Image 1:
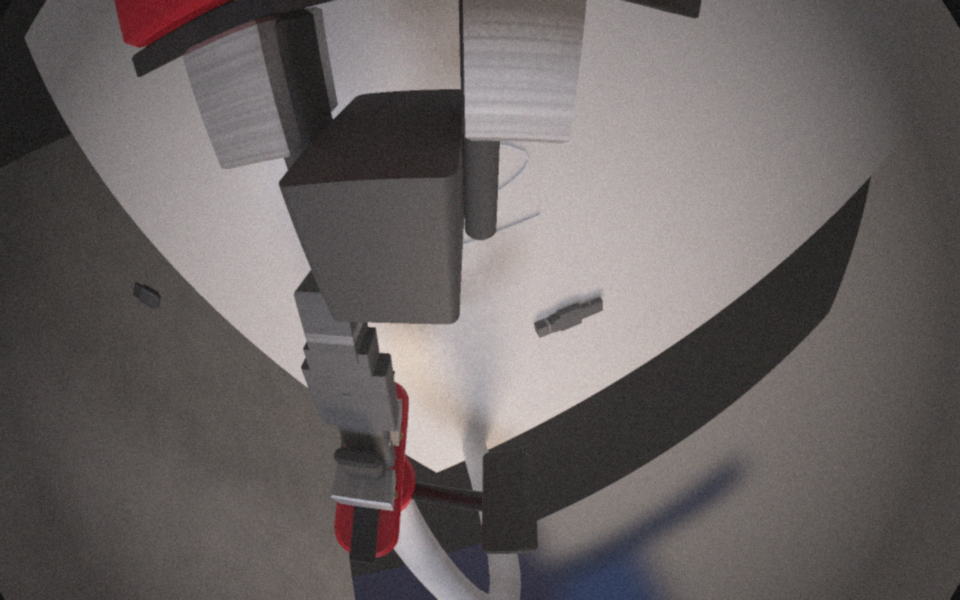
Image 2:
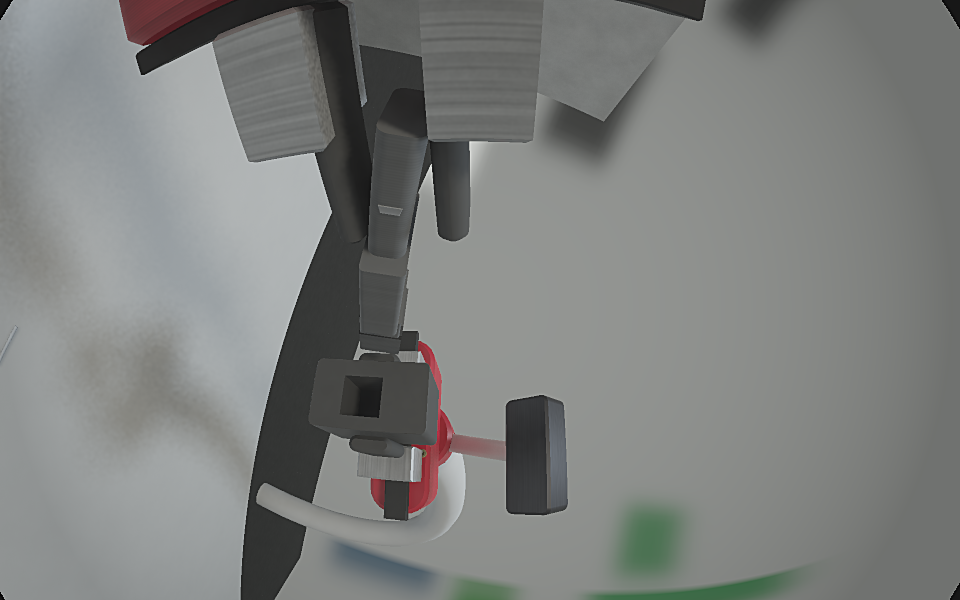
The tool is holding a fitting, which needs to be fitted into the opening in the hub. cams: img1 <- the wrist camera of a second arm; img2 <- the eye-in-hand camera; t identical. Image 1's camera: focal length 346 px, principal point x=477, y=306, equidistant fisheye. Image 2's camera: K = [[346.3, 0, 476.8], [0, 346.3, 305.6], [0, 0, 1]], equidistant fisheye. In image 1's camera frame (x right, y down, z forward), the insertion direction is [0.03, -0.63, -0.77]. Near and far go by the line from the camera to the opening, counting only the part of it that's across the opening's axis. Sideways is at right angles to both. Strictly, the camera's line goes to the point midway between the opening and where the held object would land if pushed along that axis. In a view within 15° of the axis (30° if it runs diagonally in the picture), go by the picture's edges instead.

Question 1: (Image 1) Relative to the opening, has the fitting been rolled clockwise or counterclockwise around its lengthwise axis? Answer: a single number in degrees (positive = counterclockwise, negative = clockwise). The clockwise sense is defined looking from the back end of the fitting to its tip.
0.0
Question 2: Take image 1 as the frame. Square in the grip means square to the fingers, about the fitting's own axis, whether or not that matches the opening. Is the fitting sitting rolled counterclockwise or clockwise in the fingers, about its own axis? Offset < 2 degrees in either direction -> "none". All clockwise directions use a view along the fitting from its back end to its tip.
none
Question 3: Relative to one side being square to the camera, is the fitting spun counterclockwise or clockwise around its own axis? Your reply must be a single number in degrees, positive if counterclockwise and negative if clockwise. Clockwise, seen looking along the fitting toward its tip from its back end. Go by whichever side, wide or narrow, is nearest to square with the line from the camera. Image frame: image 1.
25.6
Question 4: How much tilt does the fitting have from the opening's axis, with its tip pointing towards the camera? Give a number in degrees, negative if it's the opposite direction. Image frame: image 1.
-13.6
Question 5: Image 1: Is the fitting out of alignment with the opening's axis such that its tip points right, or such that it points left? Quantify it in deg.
8.1 degrees right
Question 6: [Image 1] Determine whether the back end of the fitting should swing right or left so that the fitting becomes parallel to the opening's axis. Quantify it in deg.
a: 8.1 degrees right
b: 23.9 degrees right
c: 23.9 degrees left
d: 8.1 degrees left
a
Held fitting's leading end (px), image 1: x=327, y=278
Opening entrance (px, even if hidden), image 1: x=411, y=241
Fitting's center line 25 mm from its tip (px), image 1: x=341, y=346
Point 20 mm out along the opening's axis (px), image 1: x=418, y=291
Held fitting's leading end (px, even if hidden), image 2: x=381, y=335
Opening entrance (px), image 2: x=361, y=396
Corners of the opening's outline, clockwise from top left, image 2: x=345, y=375, x=383, y=377, x=378, y=417, x=339, y=414
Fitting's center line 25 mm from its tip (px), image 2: x=384, y=302
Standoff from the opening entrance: 6 mm
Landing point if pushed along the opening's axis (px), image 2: x=385, y=341
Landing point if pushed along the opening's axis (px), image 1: x=320, y=261
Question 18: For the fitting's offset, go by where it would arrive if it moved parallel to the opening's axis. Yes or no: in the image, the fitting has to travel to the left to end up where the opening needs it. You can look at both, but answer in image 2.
Yes
